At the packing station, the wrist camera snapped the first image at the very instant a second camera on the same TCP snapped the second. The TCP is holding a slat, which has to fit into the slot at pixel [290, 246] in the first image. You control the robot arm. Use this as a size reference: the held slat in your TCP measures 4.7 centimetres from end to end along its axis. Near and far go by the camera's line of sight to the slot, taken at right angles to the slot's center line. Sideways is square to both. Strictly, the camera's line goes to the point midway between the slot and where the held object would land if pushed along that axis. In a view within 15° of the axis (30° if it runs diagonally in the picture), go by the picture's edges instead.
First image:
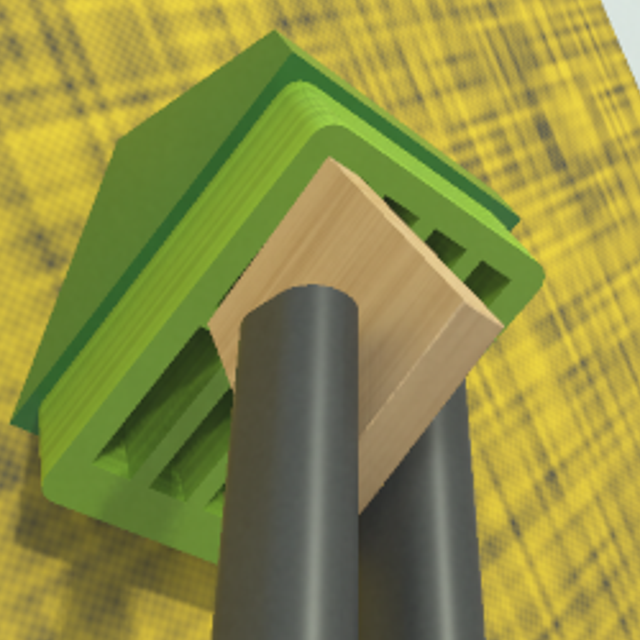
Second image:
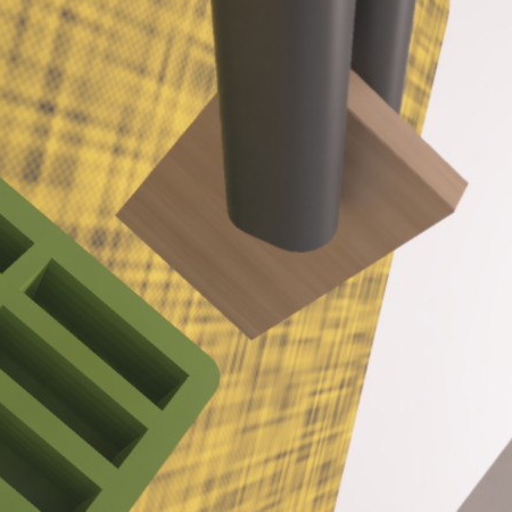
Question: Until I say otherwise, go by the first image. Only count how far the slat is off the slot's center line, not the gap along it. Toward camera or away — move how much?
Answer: 10.6 mm away from the camera.
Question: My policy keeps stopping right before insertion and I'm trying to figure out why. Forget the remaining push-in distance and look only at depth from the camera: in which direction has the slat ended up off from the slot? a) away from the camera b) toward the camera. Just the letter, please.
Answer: b
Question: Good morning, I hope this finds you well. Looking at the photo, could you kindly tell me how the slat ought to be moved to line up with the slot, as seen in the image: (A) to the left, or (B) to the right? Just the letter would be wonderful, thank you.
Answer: B
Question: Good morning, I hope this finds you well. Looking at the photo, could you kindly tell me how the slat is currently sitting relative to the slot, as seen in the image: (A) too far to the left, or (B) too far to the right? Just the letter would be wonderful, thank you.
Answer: A
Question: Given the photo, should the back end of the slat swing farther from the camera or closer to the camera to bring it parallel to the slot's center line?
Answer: Farther
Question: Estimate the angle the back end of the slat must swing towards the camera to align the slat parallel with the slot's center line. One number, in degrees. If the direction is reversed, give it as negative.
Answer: -5
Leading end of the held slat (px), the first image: (283, 250)
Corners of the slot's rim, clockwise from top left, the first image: (332, 158), (368, 183), (251, 328), (213, 308)
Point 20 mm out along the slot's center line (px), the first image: (324, 311)
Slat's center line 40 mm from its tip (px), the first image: (373, 396)
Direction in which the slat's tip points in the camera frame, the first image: [-0.29, -0.35, 0.89]
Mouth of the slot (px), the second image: (106, 333)
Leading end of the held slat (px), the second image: (193, 267)
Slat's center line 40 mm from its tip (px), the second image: (338, 139)
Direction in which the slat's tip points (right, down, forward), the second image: [-0.50, 0.45, 0.74]
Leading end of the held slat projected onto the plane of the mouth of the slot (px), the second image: (159, 306)
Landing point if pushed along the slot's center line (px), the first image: (256, 196)
